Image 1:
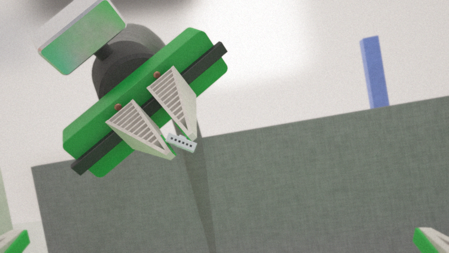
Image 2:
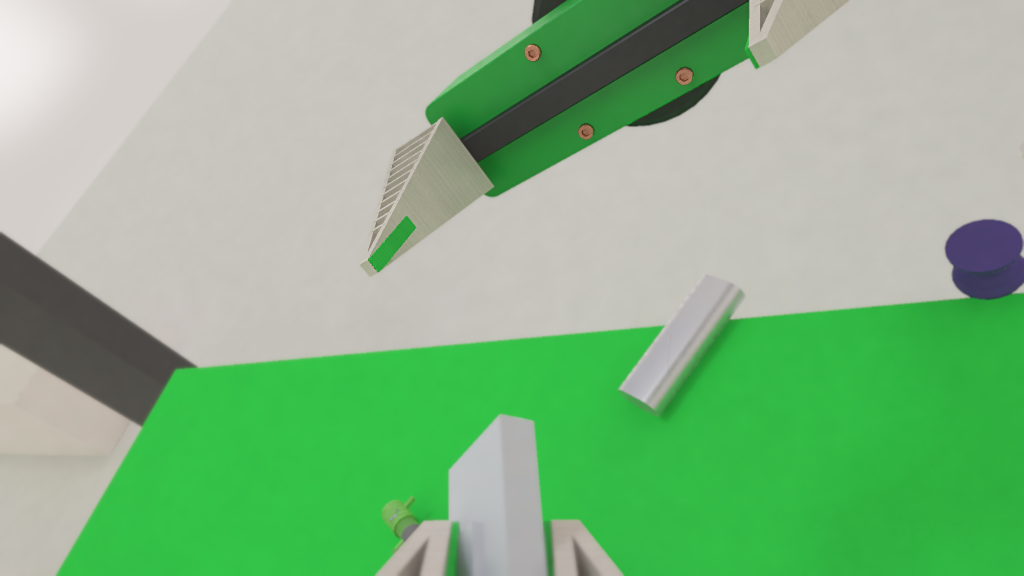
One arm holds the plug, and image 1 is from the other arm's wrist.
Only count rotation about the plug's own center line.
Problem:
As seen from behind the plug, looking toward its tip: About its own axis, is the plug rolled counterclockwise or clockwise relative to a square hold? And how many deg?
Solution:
clockwise, 28 deg

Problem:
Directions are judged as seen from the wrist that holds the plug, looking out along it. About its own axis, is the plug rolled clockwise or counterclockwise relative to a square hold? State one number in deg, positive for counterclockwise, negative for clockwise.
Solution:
-28

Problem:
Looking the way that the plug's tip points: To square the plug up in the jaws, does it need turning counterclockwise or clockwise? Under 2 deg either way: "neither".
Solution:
counterclockwise
